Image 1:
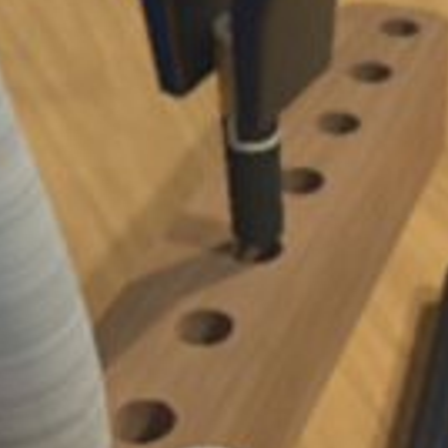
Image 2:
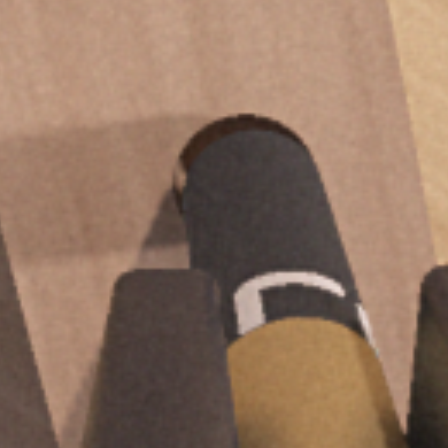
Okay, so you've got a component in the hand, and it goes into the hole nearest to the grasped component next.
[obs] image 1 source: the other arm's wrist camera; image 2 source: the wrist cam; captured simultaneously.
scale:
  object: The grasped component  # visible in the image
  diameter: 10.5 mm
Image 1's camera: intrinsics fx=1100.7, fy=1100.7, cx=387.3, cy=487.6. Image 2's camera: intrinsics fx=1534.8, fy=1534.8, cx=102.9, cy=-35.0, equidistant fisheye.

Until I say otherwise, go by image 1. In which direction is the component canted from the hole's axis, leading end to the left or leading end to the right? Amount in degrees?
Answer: 0 degrees
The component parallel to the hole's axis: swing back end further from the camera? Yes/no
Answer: Yes
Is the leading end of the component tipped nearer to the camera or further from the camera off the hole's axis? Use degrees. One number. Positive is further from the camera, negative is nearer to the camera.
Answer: 8
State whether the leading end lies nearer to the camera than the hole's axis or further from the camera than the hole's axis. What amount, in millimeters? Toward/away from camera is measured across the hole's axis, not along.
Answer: 0 mm
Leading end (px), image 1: (258, 230)
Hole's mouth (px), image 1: (255, 248)
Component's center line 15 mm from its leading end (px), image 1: (253, 168)
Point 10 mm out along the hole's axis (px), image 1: (252, 205)
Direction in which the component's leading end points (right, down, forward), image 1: [-0.04, 0.58, 0.81]
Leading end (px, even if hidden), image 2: (252, 193)
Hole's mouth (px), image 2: (245, 184)
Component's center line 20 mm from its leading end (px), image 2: (280, 324)
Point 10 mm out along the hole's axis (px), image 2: (246, 226)
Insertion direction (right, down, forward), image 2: [0.08, -0.16, 0.98]
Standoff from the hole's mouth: 4 mm
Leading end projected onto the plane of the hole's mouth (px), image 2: (251, 176)
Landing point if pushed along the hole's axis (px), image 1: (259, 247)
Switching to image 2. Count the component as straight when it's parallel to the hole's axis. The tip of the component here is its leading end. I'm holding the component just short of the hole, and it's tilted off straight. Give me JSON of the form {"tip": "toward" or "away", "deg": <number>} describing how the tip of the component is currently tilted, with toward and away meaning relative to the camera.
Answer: {"tip": "toward", "deg": 7}
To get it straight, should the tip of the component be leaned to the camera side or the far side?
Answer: Lean it 7° to the far side.
